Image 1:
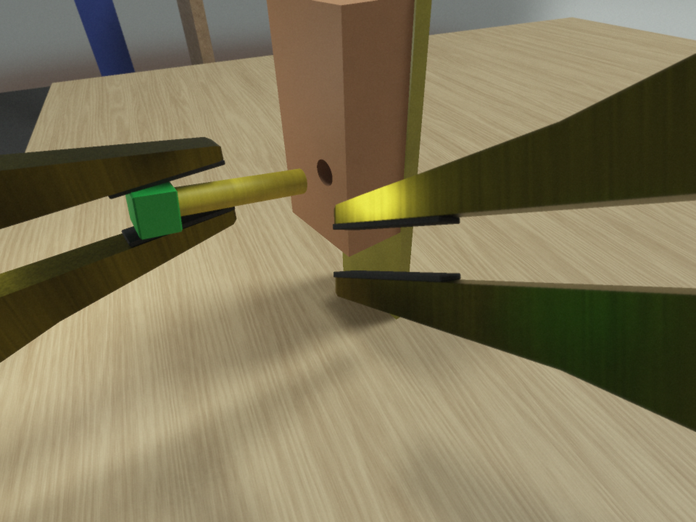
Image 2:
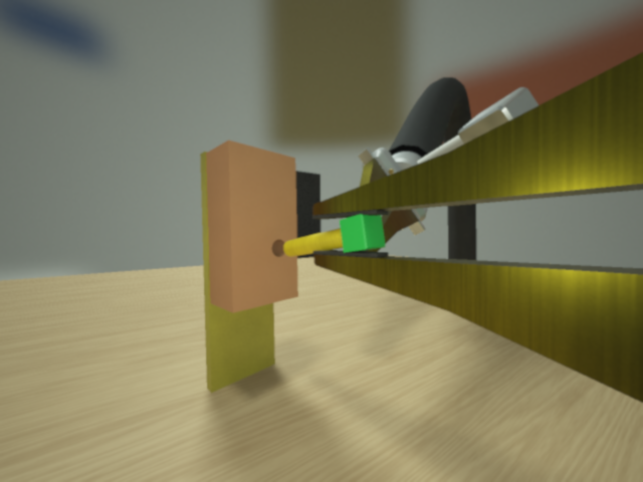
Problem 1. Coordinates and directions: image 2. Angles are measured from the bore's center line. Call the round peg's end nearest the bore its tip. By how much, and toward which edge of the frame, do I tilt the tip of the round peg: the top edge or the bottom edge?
8° toward the top edge

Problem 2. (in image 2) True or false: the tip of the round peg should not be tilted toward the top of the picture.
False

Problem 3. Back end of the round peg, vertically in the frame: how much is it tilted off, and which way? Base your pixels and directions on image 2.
8°, up

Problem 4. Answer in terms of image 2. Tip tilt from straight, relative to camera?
3° away from the camera.

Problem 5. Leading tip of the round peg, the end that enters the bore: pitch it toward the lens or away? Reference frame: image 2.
Toward the lens
